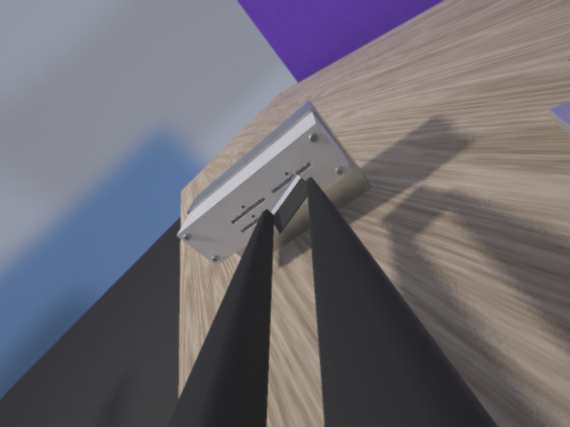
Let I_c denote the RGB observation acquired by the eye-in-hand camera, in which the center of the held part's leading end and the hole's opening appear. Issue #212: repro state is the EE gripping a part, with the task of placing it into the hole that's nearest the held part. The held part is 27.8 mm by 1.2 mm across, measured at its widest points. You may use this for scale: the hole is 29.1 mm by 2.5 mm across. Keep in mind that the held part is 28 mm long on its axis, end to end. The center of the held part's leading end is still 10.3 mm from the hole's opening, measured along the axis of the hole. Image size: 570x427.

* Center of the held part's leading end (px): (281, 193)
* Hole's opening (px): (291, 178)
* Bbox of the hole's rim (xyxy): [271, 162, 311, 193]
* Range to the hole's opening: 15.9 cm
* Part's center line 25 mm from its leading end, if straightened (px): (280, 218)
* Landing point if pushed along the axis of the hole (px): (282, 185)
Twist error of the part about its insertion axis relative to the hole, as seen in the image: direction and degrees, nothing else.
counterclockwise 12°
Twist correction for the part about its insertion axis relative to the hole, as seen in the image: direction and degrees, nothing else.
clockwise 12°
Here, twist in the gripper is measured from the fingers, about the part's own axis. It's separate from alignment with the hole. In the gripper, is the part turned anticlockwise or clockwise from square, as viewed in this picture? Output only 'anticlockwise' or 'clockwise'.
anticlockwise
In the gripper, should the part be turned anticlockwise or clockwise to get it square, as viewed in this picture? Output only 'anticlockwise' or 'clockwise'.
clockwise
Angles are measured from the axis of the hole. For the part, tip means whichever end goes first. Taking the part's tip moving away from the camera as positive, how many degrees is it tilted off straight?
12°
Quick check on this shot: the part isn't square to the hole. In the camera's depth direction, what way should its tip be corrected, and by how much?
Toward the camera, 12°
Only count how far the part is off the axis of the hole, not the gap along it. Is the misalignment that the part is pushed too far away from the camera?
Yes
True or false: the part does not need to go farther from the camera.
True
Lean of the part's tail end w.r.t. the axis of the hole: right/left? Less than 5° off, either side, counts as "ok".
Right
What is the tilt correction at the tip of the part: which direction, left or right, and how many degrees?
Right, 16°
